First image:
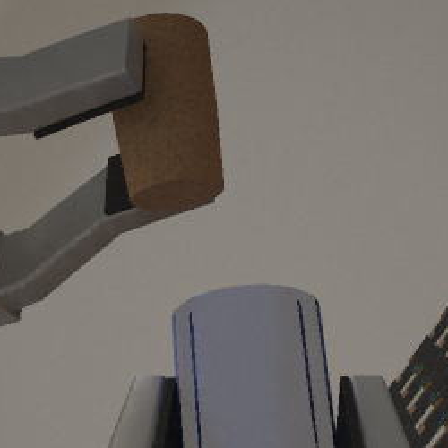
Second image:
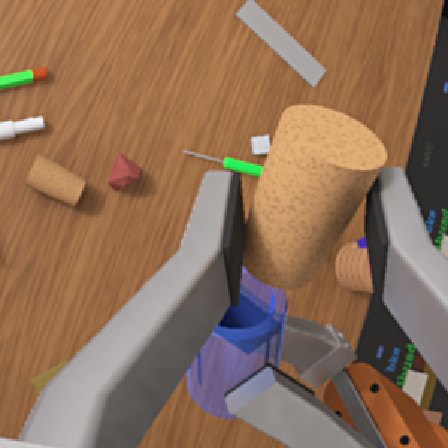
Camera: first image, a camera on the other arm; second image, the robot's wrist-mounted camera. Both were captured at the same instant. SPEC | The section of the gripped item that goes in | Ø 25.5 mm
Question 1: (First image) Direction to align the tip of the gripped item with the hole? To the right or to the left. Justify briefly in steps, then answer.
Leading end at x=177, y=195, hole at x=245, y=313
Gap along the axis ≈ 28.2 mm
Pushed straight in, it lands at x=183, y=306
Its miss has a component of 61.0 px to the left
Scale that way ≈ 4.49 px/mm
Offset = 61.0 / 4.49 = 13.6 mm
=> right
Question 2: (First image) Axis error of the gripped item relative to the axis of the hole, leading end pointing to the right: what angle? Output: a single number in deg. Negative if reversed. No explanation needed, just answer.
5
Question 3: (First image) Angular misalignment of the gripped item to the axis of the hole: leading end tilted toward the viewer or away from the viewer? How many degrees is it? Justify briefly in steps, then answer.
Leading end at x=177, y=195
30 mm back along its center line: x=160, y=83
If it were straight, that would be at x=173, y=96
The difference has a component of 17.0 px toward the viewer
At about 2.49 px/mm, that's 17.0 / 2.49 = 6.8 mm
Its back end leans asin(6.8 / 30) = 13° that way, so its leading end points away from the viewer
=> 13° away
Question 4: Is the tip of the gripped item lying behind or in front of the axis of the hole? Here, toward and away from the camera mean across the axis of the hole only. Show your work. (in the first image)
The first image: leading end at x=177, y=195, hole at x=245, y=313
The second image: leading end at x=277, y=259, hole at x=235, y=299
Let g be the gap along the axis, d the offset away from the first image's camera, and s the offset to the right in the first image
s ≈ -13.6 mm
In the first image it looks 29.2 mm out along the axis: 0.94 g - 0.35 d - 0.02 s = 29.2
In the second image it looks 10.9 mm across the axis (right is positive): -0.96 d - 0.29 s = 10.9
Solving: g = 28.1 mm, d = -7.2 mm
=> in front
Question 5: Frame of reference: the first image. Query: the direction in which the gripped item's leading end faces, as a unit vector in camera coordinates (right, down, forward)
[0.17, 0.98, -0.08]
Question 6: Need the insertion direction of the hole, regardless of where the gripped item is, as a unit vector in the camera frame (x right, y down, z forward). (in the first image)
[0.09, 0.95, -0.31]
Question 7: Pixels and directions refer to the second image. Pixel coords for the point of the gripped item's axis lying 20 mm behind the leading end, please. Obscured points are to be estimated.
x=302, y=206
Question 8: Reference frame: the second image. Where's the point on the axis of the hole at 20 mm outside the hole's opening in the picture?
x=238, y=253
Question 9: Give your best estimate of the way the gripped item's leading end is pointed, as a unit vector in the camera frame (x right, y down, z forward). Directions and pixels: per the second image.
[-0.35, 0.82, 0.46]
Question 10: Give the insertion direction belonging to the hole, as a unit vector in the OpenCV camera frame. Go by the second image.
[-0.11, 0.87, 0.49]
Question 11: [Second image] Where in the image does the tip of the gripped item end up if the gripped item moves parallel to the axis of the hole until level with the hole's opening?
x=269, y=325
